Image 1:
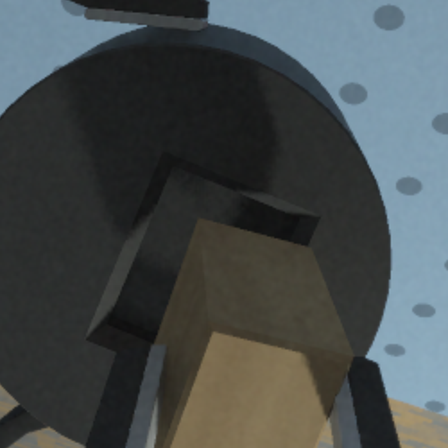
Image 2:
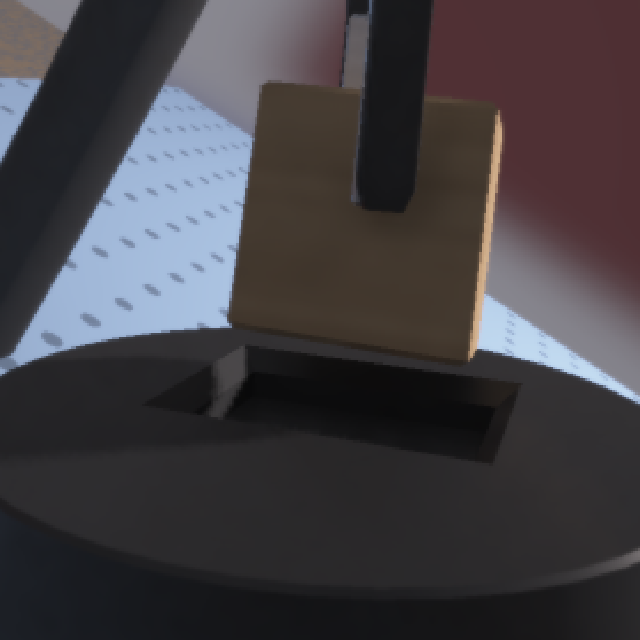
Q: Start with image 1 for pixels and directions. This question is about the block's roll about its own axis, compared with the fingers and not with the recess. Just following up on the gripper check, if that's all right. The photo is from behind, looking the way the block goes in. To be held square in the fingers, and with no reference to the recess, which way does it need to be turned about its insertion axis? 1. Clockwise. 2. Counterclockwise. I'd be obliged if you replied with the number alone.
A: 2
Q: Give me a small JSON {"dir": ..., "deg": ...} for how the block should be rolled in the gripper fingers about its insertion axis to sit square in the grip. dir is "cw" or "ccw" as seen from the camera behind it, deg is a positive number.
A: {"dir": "ccw", "deg": 18}
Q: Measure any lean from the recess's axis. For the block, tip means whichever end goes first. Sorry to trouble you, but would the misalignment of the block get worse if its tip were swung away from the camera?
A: No
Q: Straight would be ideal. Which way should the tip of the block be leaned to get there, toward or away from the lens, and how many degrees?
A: Away from the lens, 5°
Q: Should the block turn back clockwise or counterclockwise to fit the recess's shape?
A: clockwise
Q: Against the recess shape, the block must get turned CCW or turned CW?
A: CW
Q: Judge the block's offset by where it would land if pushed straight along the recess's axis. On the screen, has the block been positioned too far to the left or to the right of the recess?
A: It has been positioned too far to the right.
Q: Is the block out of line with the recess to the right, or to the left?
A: right
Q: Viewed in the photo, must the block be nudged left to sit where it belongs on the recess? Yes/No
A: Yes
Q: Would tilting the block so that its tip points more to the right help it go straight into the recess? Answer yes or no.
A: yes
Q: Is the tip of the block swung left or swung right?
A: It's swung left.
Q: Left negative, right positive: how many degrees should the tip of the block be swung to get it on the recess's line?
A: 8°
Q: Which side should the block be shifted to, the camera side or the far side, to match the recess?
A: The camera side, 1 mm.
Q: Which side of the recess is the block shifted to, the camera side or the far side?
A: The far side, 1 mm.
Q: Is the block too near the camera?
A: No
